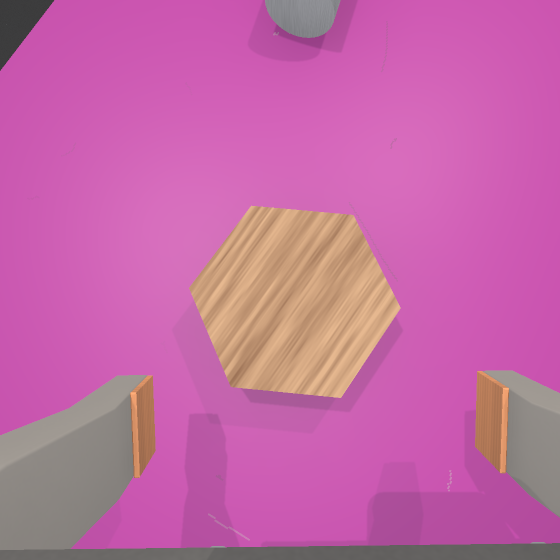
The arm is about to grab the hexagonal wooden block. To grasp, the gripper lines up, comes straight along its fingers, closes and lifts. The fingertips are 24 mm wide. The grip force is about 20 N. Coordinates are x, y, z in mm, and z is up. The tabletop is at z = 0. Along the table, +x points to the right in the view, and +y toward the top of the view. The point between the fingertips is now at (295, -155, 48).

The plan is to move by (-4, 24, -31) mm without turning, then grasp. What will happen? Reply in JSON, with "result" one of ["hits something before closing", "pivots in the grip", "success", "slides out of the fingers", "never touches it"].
{"result": "success"}

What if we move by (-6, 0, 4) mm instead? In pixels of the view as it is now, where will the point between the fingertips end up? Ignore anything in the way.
(295, 412)

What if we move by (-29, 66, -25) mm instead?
(232, 225)

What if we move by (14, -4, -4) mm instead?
(359, 421)

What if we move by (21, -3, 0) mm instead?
(384, 422)
